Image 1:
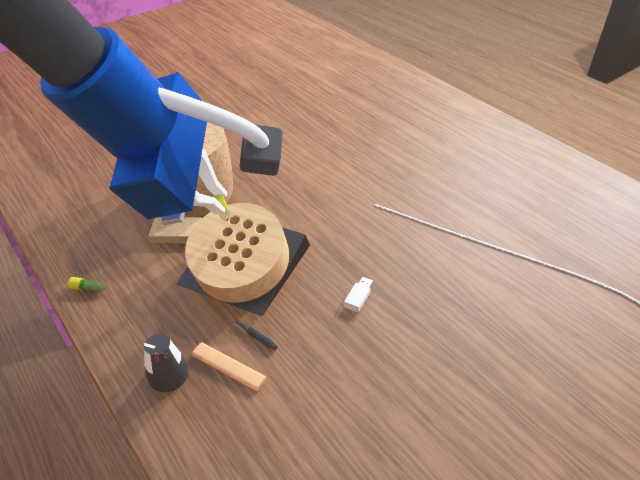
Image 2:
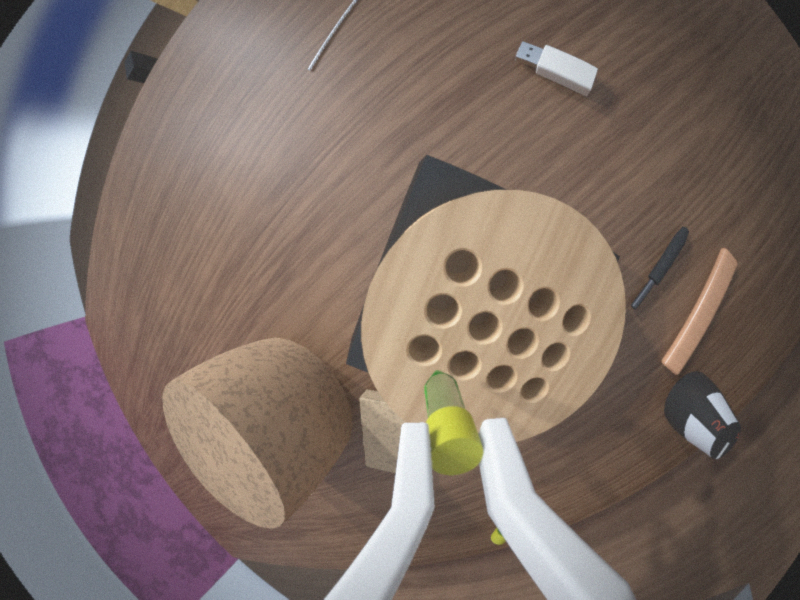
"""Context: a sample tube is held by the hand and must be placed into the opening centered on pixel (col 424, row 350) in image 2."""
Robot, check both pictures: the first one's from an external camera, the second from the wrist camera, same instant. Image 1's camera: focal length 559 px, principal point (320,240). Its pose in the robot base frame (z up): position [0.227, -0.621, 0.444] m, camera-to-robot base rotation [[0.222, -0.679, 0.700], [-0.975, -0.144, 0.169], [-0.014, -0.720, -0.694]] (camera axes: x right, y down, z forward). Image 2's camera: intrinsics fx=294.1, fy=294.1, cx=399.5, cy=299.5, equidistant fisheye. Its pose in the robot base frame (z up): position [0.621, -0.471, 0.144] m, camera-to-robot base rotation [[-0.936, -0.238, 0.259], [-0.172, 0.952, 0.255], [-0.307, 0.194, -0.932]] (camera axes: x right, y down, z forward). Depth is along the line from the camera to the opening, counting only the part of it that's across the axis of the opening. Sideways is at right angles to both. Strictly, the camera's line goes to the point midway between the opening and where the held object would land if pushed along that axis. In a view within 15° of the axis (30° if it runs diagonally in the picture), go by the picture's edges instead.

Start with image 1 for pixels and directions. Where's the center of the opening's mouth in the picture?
(234,219)
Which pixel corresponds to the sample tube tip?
(227,220)
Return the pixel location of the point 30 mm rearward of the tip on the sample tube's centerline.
(220,205)
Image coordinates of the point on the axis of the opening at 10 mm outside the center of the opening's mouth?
(231,214)
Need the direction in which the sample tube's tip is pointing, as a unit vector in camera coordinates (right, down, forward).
[0.09, 0.47, 0.88]
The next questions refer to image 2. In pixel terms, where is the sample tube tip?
(437,373)
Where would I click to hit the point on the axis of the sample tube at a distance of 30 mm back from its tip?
(450,431)
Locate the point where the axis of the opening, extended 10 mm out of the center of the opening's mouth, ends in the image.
(423,364)
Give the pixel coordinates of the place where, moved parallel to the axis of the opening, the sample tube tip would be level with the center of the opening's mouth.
(436,363)
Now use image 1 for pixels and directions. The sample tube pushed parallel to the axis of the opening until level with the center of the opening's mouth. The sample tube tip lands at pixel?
(228,223)
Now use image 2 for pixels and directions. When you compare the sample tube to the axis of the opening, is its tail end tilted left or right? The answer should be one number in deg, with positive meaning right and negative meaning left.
5
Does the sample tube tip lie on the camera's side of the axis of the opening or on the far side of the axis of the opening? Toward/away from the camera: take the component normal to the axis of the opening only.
far side
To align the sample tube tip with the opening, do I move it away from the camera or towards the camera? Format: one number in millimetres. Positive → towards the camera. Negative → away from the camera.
5.4
